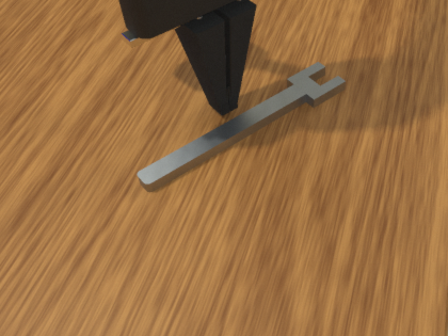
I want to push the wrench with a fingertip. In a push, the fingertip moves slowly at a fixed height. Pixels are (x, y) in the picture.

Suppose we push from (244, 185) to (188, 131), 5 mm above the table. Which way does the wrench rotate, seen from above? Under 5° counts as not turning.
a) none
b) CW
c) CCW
b
